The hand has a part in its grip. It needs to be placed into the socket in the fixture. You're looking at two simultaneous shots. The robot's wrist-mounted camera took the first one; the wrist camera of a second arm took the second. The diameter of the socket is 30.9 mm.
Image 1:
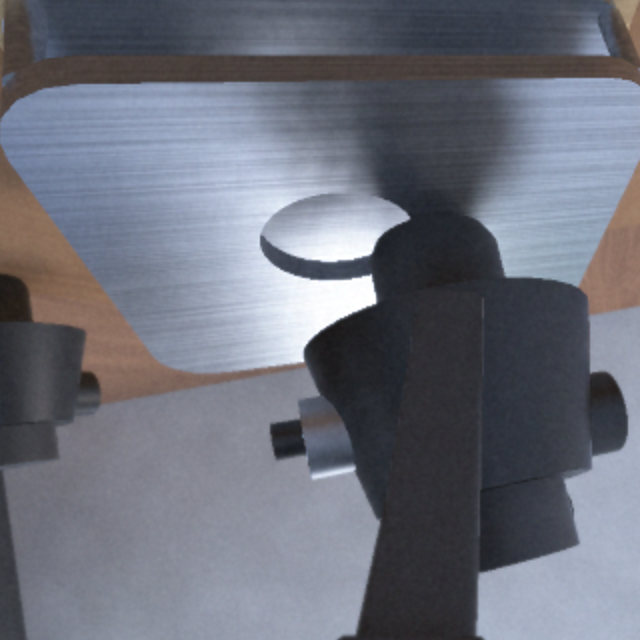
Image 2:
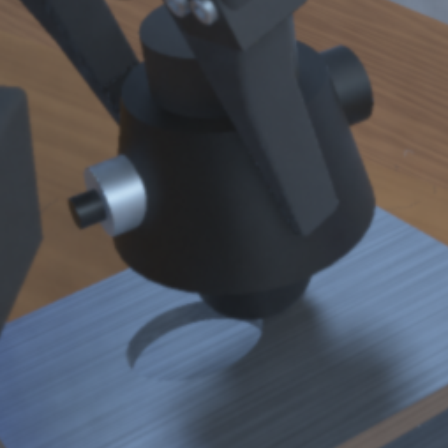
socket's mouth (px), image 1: (340, 240)
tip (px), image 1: (431, 241)
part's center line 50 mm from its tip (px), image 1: (482, 473)
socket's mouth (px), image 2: (194, 338)
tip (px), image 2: (255, 286)
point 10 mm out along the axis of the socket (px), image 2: (184, 300)
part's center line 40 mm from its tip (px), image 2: (233, 138)
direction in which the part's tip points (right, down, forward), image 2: [0.07, 0.84, 0.54]
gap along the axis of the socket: 4 mm
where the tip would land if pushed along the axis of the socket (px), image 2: (258, 300)
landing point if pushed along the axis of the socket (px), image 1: (427, 226)
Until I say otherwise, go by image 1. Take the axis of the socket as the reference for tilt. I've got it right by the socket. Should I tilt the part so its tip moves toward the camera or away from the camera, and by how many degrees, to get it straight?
Tip away from the camera, 8.8°
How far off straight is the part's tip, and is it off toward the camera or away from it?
8.8°, toward the camera
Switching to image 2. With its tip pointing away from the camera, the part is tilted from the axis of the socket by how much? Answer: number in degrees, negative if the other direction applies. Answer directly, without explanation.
8.0
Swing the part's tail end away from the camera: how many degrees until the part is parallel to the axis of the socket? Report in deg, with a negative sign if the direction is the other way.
8.0
